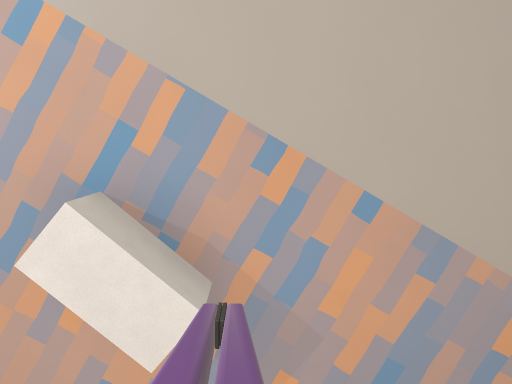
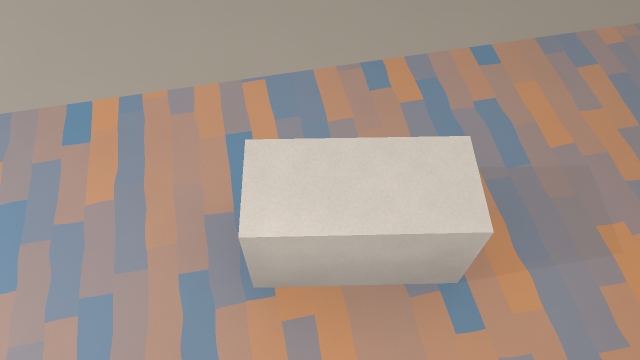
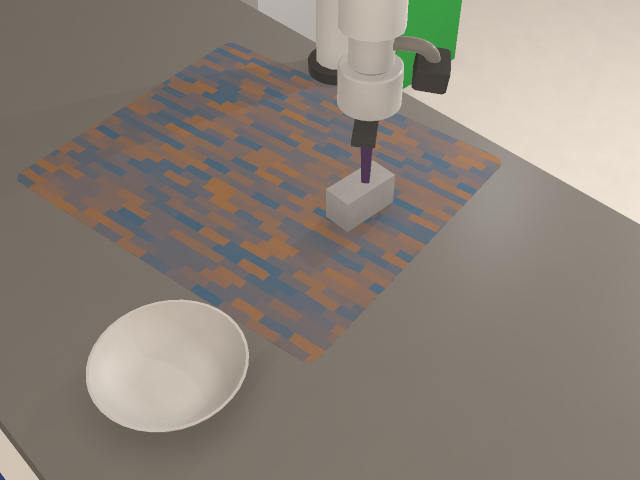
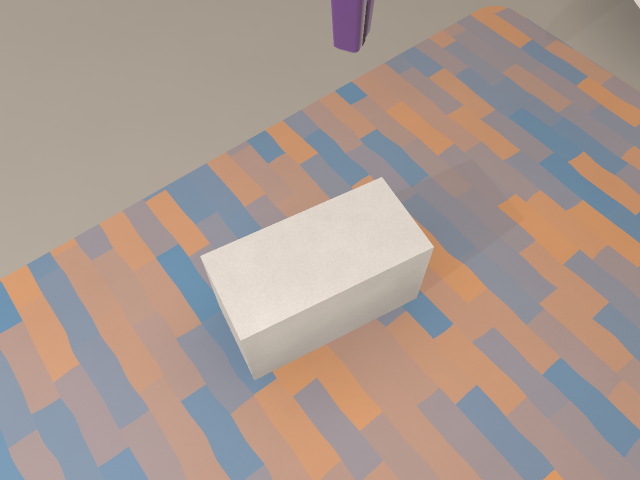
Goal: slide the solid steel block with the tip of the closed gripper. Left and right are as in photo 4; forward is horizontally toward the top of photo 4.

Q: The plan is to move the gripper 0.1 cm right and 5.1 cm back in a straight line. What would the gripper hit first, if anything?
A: Nothing
